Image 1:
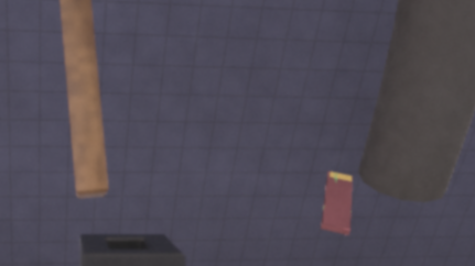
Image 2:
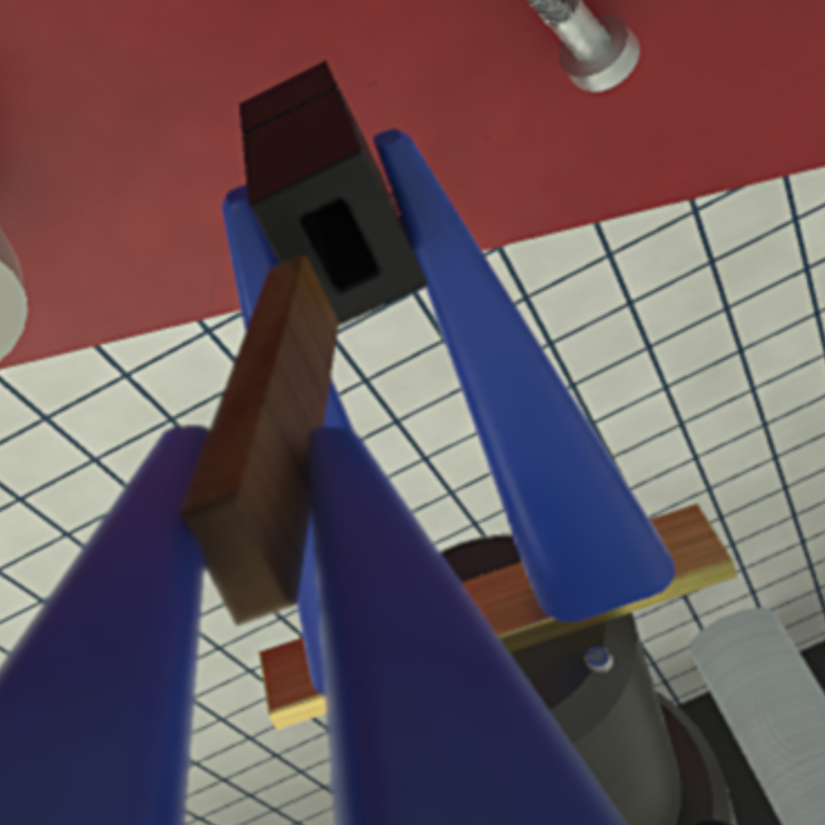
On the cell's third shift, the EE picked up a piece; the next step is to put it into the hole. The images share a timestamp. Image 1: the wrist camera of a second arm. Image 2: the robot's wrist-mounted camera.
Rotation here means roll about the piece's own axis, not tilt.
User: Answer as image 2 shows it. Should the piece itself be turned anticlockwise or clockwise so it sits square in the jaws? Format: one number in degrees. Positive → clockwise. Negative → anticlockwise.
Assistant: +26

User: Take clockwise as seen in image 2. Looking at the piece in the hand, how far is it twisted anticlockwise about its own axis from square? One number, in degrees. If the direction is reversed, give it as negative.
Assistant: +26

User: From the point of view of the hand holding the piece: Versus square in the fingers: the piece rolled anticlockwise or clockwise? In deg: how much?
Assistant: Anticlockwise, 26°

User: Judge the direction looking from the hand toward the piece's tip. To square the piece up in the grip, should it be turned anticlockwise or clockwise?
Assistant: Clockwise
